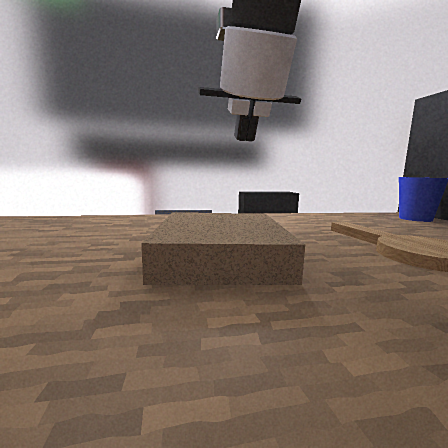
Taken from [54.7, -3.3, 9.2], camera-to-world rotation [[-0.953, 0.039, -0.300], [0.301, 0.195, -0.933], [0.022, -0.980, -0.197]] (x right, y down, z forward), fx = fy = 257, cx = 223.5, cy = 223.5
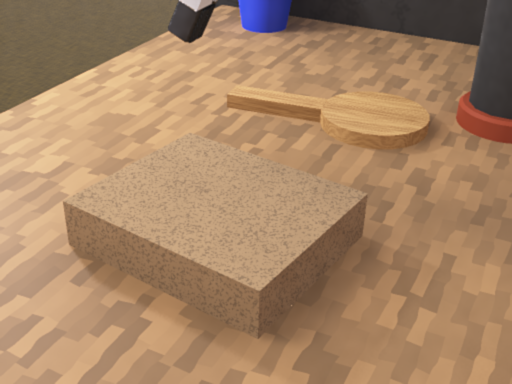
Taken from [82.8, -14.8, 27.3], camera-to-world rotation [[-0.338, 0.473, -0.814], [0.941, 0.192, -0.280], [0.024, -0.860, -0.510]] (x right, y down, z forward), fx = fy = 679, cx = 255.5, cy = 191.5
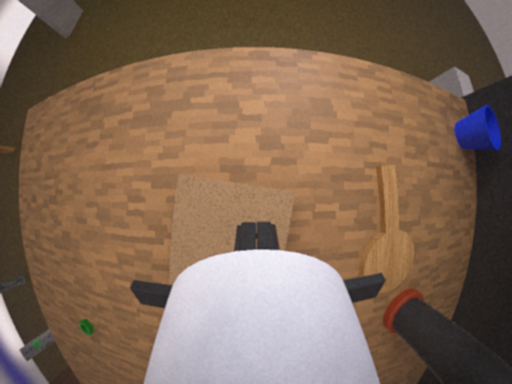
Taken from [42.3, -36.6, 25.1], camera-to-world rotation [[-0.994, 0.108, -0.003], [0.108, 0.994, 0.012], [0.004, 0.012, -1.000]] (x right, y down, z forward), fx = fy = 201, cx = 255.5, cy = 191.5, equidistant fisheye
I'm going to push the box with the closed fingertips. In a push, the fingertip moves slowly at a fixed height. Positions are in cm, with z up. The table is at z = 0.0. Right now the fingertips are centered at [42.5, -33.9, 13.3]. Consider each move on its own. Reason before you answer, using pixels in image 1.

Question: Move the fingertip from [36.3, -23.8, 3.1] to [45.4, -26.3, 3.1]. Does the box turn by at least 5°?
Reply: Center of mass: [220, 239]
Path: [335, 236] to [241, 235]
Looking along the push, its line passes 3.3 cm left of the center of mass.
Pushing on the left turns it clockwise.
Answer: Yes.

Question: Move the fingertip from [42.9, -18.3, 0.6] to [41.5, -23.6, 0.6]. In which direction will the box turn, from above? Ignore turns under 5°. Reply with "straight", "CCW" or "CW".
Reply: Center of mass: [220, 239]
Path: [311, 291] to [289, 265]
Looking along the push, its line passes 6.4 cm right of the center of mass.
Pushing on the right turns it counterclockwise.
Answer: CCW

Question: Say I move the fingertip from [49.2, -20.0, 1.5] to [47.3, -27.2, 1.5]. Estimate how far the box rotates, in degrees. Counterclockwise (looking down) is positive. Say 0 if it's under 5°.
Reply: Center of mass: [220, 239]
Path: [224, 280] to [220, 250]
Looking along the push, its line passes 0.1 cm left of the center of mass.
That leaves almost no lever to turn it.
Answer: 0
